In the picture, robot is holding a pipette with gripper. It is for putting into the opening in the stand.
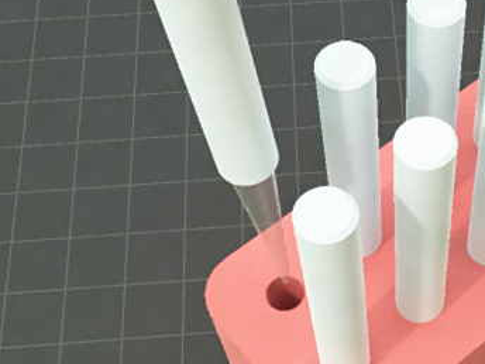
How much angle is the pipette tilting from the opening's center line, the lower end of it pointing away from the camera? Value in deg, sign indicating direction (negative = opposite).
-1
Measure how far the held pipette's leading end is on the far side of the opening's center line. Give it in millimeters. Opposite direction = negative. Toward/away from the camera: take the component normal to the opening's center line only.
-2.5
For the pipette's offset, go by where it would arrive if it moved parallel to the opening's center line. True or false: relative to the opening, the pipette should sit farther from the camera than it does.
True
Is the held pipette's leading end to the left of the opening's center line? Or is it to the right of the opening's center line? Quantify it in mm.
Right, 1.1 mm
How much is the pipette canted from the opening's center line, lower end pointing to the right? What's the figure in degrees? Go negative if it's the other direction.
2
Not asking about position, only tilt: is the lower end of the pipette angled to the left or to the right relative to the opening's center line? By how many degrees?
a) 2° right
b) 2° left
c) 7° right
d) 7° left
a
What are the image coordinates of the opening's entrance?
[285, 293]
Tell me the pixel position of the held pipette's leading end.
[286, 280]
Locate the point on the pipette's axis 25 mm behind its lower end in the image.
[269, 226]
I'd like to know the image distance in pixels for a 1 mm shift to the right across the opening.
4.2
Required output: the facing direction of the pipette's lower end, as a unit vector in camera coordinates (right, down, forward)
[0.04, 0.46, 0.89]
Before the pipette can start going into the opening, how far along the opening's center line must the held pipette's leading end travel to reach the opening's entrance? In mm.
11.3 mm
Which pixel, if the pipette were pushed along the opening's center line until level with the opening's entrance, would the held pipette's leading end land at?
[291, 301]
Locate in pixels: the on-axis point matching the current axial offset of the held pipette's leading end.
[280, 272]
